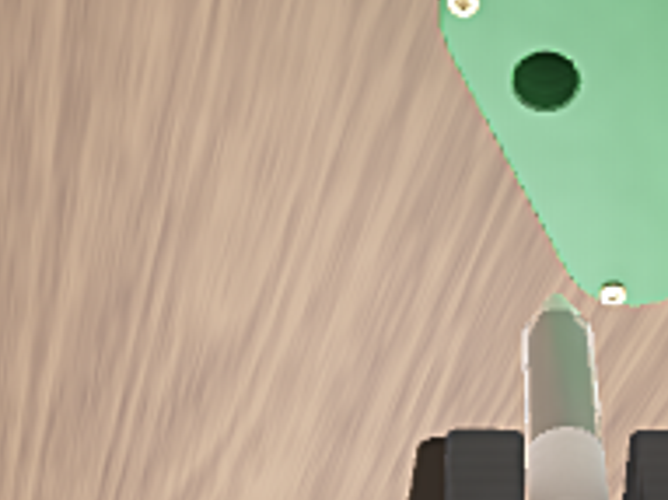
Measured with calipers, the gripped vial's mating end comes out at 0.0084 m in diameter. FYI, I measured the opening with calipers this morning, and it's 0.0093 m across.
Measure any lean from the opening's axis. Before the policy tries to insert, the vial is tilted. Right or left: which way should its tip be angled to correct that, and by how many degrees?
Right, 2 degrees

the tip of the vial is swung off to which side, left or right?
left

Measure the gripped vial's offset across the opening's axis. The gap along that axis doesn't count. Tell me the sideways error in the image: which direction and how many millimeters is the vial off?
Right, 0.8 mm

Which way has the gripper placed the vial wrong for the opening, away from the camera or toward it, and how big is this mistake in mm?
Away from the camera, 3.8 mm.

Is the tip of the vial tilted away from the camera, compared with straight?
Yes

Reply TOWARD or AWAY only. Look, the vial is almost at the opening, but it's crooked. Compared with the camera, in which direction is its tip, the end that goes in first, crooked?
AWAY
